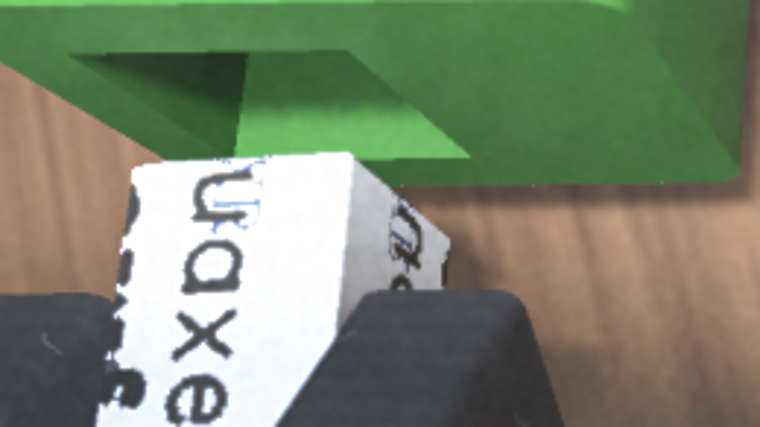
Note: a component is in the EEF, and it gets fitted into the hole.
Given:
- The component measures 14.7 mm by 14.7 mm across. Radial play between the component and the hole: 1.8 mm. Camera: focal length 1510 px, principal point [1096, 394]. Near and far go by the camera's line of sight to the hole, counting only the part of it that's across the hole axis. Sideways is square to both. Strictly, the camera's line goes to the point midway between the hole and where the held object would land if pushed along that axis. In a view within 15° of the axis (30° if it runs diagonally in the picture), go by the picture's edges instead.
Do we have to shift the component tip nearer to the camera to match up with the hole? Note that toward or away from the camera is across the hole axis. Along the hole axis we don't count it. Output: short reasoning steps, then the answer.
Tip at [302, 198], hole at [285, 110]
Gap along the axis ≈ 5.3 mm
Pushed straight in, it lands at [311, 128]
Its miss has a component of 14.1 px further from the camera
Scale that way ≈ 4.95 px/mm
Offset = 14.1 / 4.95 = 2.8 mm
=> yes
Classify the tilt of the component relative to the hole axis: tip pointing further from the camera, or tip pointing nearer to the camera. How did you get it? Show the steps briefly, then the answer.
If it were straight, the component would be seen about 72° from end-on
It's seen about 68° from end-on
Its tail end leans 72 - 68 = 4° nearer to the camera, so its tip points further from the camera
=> further
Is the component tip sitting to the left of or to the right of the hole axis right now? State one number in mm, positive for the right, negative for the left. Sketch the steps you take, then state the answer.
Tip at [302, 198], hole at [285, 110]
Gap along the axis ≈ 5.3 mm
Pushed straight in, it lands at [311, 128]
Its miss has a component of 27.8 px to the right
Scale that way ≈ 16.1 px/mm
Offset = 27.8 / 16.1 = 1.7 mm
=> 1.7
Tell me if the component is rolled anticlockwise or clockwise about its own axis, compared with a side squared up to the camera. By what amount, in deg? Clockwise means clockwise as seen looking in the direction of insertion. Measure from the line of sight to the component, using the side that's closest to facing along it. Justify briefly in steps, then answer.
Across its tip, its midline runs from [210, 203] to [395, 192]
Square to the camera, that would run from [194, 182] to [405, 212]
So it's rolled about 31° anticlockwise
=> anticlockwise, 31°
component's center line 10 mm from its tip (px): [288, 331]
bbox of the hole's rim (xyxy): [66, 49, 471, 160]
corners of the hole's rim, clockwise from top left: [66, 53], [347, 49], [471, 157], [234, 160]
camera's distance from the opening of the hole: 12.1 cm
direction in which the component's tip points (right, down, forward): [-0.05, -0.96, 0.28]
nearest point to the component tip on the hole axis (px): [276, 181]
